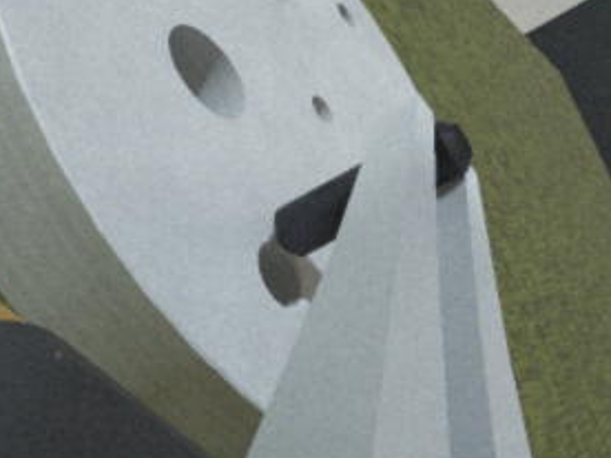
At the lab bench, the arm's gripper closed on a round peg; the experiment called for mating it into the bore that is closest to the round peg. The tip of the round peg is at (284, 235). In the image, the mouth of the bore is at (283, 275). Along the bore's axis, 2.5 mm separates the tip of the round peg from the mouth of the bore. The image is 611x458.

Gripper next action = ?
Shift the round peg 7 mm down in the image and 3 mm towards the camera. Then guide it straight in.
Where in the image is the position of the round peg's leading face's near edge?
(276, 239)
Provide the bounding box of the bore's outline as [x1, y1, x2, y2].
[260, 244, 304, 306]
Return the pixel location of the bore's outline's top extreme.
(267, 245)
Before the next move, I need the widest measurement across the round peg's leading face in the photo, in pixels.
35 px
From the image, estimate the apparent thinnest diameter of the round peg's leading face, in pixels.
18 px
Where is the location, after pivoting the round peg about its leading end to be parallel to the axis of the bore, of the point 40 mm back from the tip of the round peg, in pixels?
(462, 140)
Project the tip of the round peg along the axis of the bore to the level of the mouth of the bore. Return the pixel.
(274, 241)
